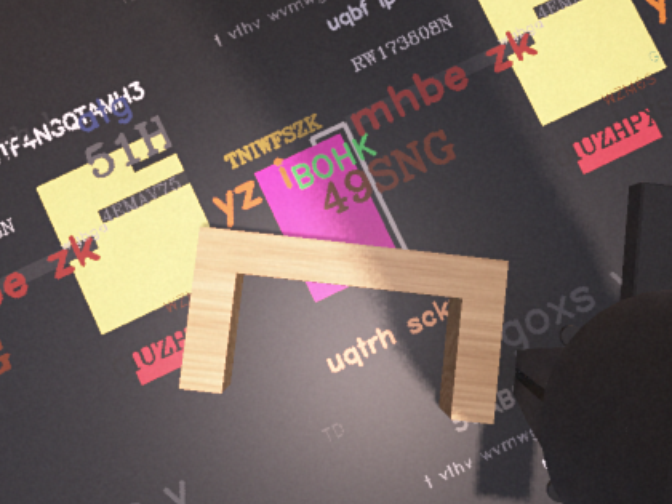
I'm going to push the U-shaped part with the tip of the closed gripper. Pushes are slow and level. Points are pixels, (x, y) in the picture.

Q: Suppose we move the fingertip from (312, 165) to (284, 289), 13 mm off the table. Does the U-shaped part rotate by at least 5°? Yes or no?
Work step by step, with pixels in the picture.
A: In the picture, it goes mostly down.
The center of mass is at (346, 299).
The push's line passes left of the center of mass.
Pushing down, left of the center of mass, turns it counterclockwise.
Answer: Yes
